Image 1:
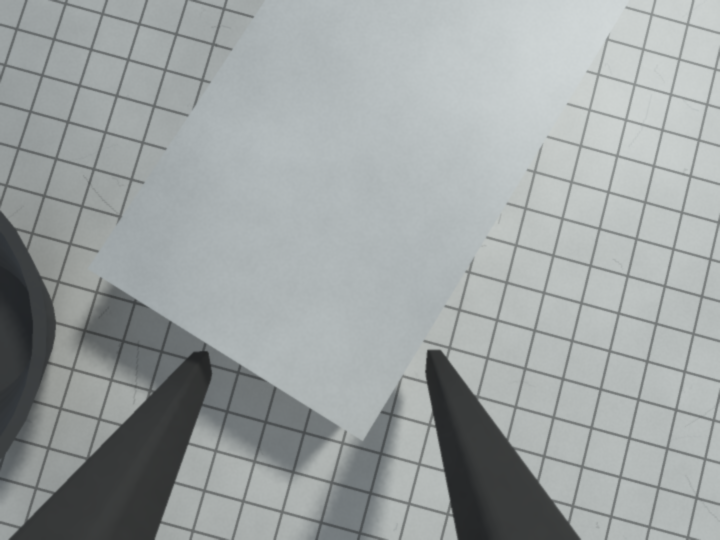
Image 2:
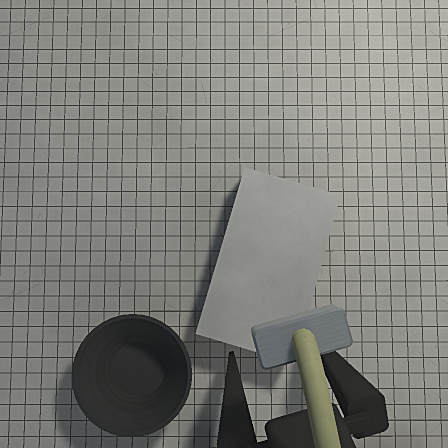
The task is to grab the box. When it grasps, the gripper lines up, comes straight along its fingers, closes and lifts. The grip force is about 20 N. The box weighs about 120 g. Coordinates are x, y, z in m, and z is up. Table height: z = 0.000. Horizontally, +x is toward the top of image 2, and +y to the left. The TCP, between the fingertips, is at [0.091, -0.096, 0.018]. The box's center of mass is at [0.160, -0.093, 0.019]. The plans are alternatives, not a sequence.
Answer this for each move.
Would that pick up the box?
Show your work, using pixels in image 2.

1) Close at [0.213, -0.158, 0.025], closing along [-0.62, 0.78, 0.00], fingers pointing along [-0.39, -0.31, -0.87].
Open fingertips: [312, 227] and [370, 181]
Their height above the table: 0.025 m
Way in: a finger hits the box at [303, 216].
Answer: No

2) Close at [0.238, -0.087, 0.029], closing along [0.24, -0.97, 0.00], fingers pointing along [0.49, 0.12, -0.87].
Open fingertips: [223, 183] and [296, 166]
Their height above the table: 0.029 m
Way in: clear.
The fingers overlap it by 0.015 m from their tips.
They meet a corner or a slope.
That's too steep for friction to hold.
Answer: No
